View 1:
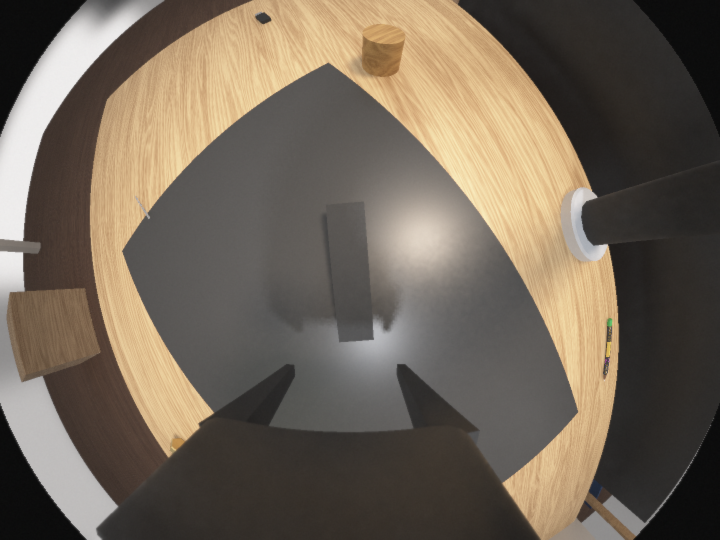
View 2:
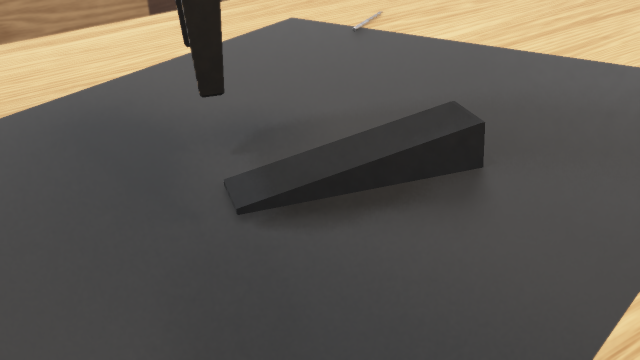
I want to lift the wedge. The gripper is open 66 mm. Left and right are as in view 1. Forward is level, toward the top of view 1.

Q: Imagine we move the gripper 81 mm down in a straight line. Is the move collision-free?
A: No
